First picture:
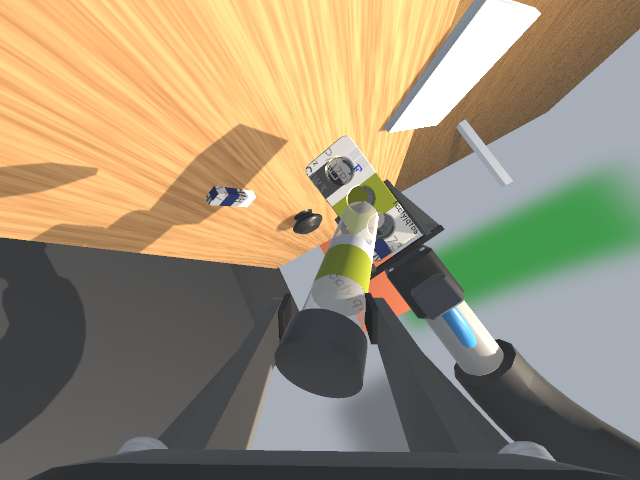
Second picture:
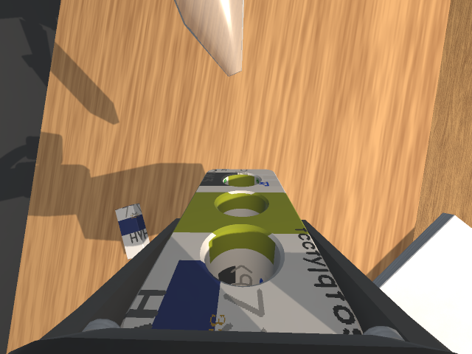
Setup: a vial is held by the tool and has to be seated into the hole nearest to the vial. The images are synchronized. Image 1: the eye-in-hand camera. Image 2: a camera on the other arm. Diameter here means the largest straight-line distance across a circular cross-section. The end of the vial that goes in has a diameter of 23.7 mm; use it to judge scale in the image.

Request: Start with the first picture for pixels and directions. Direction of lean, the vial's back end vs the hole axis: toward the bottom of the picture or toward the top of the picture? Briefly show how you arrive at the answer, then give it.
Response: Tip at [363, 205]
50 mm back along its center line: [354, 240]
If it were straight, that would be at [372, 211]
The difference has a component of 30.0 px toward the bottom of the picture
At about 1.78 px/mm, that's 30.0 / 1.78 = 16.9 mm
Its back end leans asin(16.9 / 50) = 20° that way, so its tip points toward the top of the picture
Answer: Down

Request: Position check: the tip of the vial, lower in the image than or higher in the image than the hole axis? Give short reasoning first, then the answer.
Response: Tip at [363, 205], hole at [361, 199]
Gap along the axis ≈ 59.4 mm
Pushed straight in, it lands at [358, 200]
Its miss has a component of 1.7 px toward the bottom of the picture
Scale that way ≈ 1.03 px/mm
Offset = 1.7 / 1.03 = 1.7 mm
Answer: Lower

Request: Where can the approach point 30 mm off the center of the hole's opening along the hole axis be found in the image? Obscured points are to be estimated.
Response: [363, 200]

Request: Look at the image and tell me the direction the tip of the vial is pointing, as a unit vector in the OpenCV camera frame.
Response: [0.26, -0.52, 0.81]

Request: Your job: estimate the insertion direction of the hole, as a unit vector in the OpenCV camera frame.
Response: [0.08, -0.21, 0.97]

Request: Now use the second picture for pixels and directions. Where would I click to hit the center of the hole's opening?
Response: [241, 201]

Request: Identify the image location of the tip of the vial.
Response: [235, 73]

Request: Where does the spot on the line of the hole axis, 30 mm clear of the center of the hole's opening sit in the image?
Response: [242, 144]

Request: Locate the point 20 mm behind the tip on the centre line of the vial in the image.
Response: [215, 14]

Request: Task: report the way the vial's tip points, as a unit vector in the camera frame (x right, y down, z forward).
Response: [0.36, 0.82, 0.45]

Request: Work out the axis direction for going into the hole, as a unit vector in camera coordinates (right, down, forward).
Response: [0.00, 0.94, 0.34]

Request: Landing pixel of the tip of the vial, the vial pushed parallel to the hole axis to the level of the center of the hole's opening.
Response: [235, 201]

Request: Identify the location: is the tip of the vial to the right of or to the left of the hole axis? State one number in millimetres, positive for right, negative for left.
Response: -3.1

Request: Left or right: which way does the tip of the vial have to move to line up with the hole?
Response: Right
